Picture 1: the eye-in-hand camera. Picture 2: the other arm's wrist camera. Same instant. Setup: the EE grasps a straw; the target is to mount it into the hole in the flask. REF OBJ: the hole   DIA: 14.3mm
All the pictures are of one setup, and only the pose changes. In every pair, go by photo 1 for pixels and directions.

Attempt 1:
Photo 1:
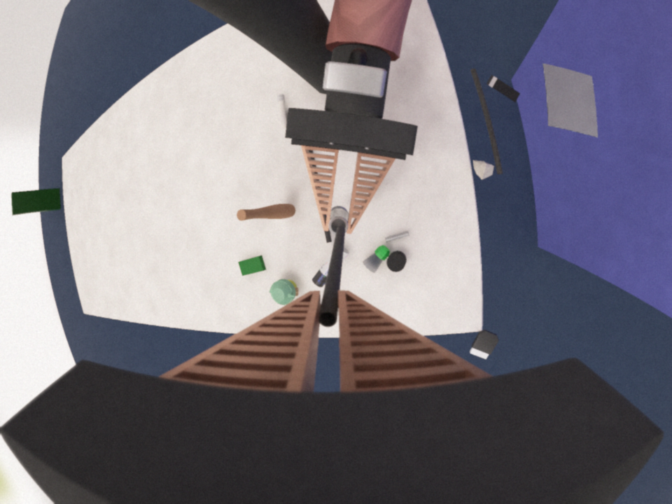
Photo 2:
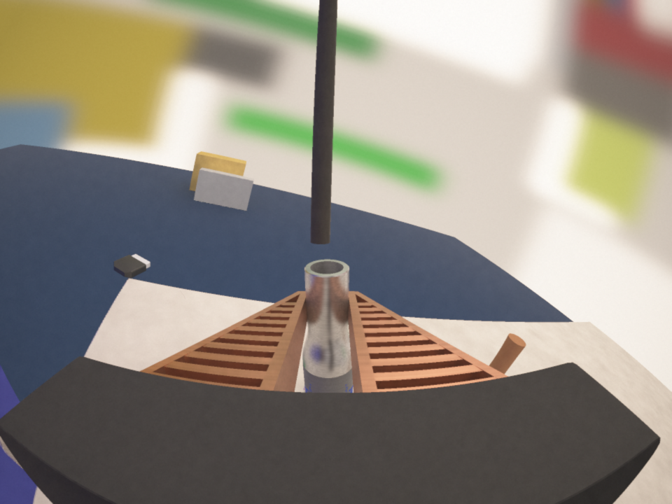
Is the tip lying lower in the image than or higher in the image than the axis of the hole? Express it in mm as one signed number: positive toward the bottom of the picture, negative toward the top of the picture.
2.1
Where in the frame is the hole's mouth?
(338, 226)
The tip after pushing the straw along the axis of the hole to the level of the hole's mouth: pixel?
(340, 228)
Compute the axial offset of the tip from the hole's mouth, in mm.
10.7 mm

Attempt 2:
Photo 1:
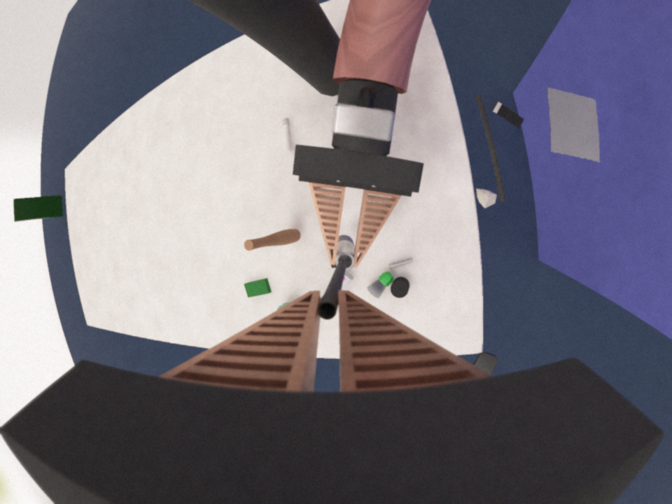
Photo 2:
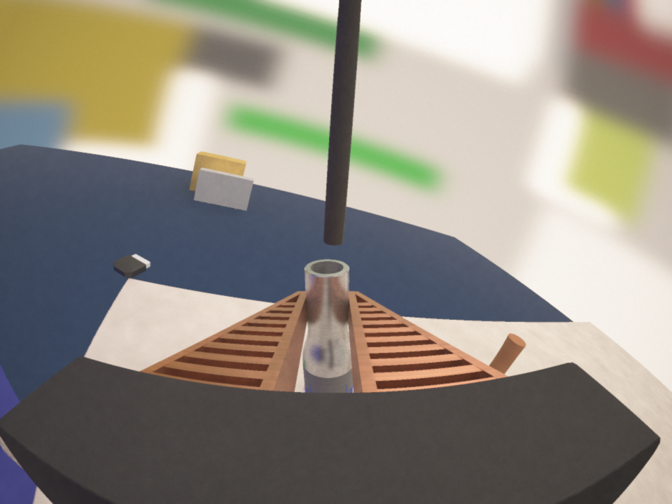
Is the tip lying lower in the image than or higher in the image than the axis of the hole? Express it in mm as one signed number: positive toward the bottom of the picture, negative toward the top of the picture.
-1.4
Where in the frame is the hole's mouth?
(345, 261)
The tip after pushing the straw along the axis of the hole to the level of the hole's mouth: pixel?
(342, 260)
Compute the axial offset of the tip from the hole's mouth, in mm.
12.0 mm
